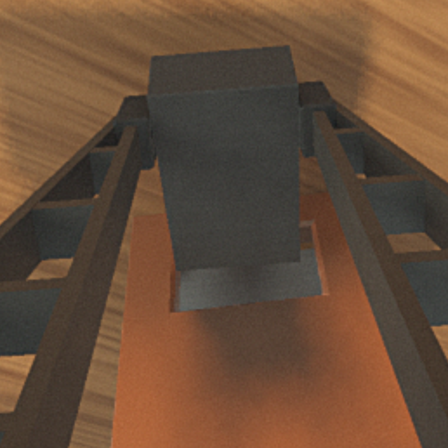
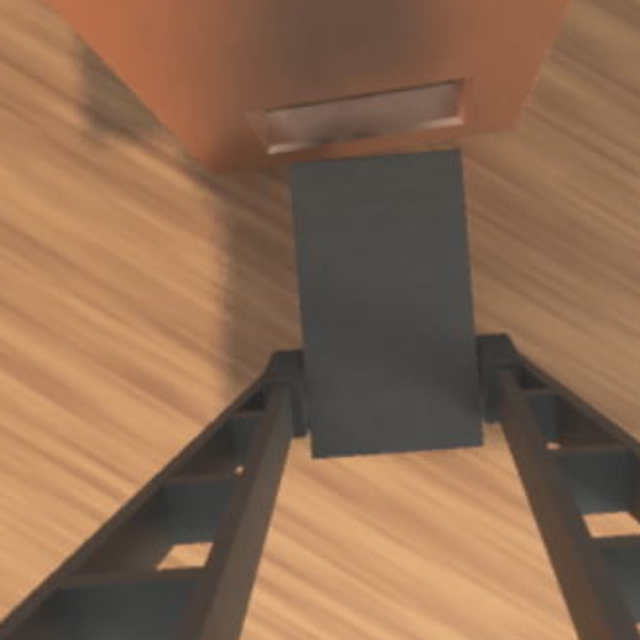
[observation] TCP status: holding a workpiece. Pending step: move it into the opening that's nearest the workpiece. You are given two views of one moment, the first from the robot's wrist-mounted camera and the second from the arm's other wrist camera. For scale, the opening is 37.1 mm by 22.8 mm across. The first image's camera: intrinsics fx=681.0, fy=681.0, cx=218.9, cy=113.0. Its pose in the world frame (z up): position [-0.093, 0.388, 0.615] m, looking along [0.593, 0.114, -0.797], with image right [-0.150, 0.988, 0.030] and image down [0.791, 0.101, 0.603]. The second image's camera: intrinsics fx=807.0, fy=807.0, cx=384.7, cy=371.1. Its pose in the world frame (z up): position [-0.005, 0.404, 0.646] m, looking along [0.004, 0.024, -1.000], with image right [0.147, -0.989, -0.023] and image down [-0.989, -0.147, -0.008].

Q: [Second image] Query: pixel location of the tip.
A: (375, 166)

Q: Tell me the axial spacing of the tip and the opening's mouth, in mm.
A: 9.3

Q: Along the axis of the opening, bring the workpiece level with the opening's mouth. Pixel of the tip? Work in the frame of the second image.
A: (368, 115)

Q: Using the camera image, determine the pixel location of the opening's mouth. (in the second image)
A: (362, 118)

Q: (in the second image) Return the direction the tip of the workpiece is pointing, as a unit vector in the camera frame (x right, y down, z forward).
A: [-0.08, -1.00, -0.01]

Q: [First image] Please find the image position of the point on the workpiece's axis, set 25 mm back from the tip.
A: (229, 167)

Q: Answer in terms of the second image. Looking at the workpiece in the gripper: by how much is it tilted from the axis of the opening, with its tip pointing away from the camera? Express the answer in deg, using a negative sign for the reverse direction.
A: -1.1

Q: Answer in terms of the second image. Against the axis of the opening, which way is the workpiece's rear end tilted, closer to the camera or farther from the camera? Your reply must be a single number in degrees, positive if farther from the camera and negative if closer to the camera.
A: 1.1

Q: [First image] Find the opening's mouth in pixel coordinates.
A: (245, 264)

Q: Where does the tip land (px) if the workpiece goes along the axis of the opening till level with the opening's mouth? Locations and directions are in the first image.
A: (241, 267)

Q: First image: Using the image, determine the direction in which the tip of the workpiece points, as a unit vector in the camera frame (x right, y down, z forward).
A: [0.08, 0.81, 0.59]

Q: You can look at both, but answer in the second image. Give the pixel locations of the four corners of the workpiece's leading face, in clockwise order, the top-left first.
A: (288, 162), (461, 148), (455, 169), (299, 182)

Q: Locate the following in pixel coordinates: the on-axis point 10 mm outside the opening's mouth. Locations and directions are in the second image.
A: (370, 172)

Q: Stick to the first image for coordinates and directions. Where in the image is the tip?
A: (236, 243)

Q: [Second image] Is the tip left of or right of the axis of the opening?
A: right

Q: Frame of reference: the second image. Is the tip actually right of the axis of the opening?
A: yes

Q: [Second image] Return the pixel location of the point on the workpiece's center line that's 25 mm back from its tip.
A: (386, 303)

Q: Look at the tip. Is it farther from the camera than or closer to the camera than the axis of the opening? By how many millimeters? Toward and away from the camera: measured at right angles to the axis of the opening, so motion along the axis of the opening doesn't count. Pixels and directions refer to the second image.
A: 1.0 mm closer

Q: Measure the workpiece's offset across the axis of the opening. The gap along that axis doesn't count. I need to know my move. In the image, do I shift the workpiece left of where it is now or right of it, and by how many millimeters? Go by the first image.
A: Right of it, 1.3 mm
